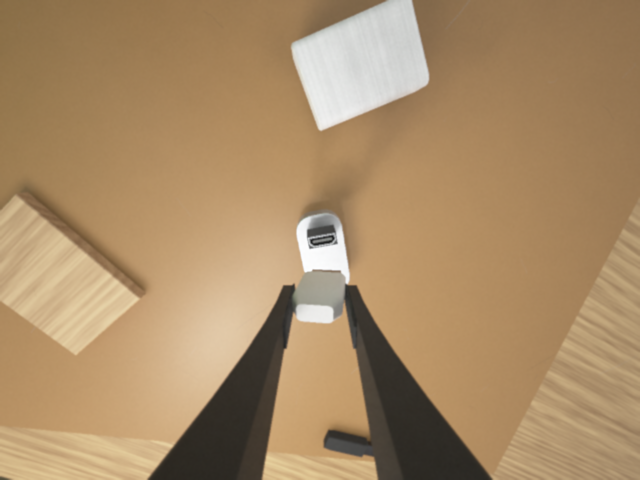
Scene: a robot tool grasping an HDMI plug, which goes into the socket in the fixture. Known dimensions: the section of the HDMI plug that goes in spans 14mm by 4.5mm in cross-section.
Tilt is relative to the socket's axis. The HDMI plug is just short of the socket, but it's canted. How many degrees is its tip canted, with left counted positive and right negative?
-10.2°

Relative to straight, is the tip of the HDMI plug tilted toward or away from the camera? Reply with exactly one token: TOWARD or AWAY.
AWAY

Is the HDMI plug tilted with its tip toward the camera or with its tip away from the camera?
It's tilted 2.5° with its tip away from the camera.

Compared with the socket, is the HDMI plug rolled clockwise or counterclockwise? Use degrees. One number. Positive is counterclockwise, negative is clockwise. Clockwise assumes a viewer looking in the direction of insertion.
-9.9

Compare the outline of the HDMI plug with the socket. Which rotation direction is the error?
Clockwise

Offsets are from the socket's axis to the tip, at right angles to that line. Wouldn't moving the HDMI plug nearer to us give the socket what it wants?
Yes

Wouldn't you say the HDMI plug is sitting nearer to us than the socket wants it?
No
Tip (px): (326, 273)
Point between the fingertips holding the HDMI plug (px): (319, 292)
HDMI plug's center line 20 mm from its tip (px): (320, 292)
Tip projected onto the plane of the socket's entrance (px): (323, 252)
